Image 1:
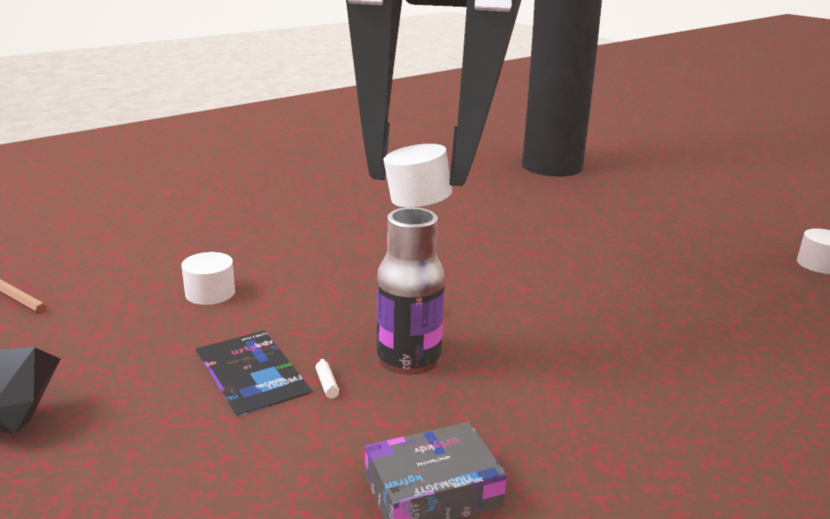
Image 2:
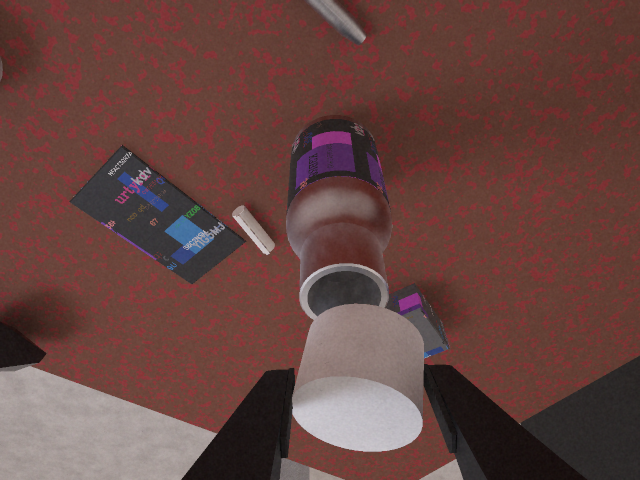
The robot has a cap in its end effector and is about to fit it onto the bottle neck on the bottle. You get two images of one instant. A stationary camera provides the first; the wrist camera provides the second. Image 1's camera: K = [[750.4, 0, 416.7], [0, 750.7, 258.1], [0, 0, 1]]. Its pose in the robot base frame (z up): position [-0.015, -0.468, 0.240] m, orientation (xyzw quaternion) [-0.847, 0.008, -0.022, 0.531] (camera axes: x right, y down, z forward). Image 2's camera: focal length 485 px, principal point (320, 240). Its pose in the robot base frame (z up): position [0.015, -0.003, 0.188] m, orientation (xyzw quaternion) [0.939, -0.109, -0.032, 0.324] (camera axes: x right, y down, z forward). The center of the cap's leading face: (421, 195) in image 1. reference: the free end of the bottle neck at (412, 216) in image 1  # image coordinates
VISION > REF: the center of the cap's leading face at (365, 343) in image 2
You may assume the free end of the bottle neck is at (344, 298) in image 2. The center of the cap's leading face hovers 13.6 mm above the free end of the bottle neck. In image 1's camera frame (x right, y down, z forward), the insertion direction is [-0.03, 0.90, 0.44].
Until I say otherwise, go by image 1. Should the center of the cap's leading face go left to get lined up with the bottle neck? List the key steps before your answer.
Leading end at (421, 195), bottle neck at (412, 216)
Gap along the axis ≈ 13.6 mm
Pushed straight on, it lands at (421, 220)
Its miss has a component of 8.5 px right
Scale that way ≈ 1.91 px/mm
Offset = 8.5 / 1.91 = 4.5 mm
Answer: Yes
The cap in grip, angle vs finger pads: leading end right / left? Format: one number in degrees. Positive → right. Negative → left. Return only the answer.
+11
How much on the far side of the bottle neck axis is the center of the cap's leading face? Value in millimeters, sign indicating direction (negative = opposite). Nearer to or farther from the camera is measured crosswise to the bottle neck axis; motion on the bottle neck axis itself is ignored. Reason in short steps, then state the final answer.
Image 1: leading end at (421, 195), bottle neck at (412, 216)
Image 2: leading end at (365, 343), bottle neck at (344, 298)
Let g be the gap along the axis, d the offset away from image 1's camera, and s the offset to the right in image 1
s ≈ 4.4 mm
In image 1 it looks 10.8 mm out along the axis: 0.92 g + 0.38 d = 10.8
In image 2 it looks 12.5 mm out along the axis: 0.71 g - 0.7 d - 0.07 s = 12.5
Solving: g = 13.6 mm, d = -4.5 mm
Answer: -4.5
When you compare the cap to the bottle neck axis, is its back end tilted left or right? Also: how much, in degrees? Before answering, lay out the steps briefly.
Leading end at (421, 195)
20 mm back along its center line: (415, 158)
If it were straight, that would be at (423, 158)
The difference has a component of 7.7 px left
At about 1.99 px/mm, that's 7.7 / 1.99 = 3.9 mm
Its back end leans asin(3.9 / 20) = 11° that way, so its leading end points right
Answer: 11° left
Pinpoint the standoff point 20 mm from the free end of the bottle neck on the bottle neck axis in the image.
(413, 180)
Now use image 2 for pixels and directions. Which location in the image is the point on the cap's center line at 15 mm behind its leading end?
(358, 390)
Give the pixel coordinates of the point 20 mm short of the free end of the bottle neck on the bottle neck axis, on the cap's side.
(348, 353)
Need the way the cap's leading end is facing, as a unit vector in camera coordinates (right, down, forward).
[0.18, -0.62, 0.76]
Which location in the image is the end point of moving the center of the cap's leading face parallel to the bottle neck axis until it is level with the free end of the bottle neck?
(361, 307)
